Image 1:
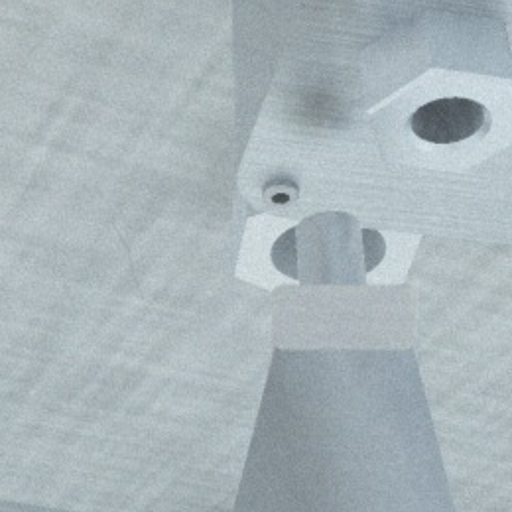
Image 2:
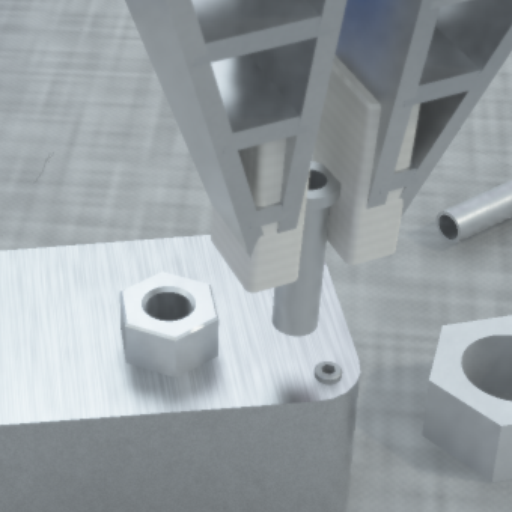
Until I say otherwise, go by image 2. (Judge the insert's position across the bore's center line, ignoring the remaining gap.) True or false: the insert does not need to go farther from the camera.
False
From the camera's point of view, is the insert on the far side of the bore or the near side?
The near side
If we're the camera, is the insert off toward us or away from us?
toward us
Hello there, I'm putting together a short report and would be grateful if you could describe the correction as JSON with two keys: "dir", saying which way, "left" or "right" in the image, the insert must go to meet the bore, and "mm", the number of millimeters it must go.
{"dir": "left", "mm": 19.6}
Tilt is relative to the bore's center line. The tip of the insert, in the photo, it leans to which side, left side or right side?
left
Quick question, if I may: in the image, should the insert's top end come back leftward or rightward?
It should come back 2° leftward.
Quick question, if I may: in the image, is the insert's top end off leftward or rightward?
It is off 2° rightward.
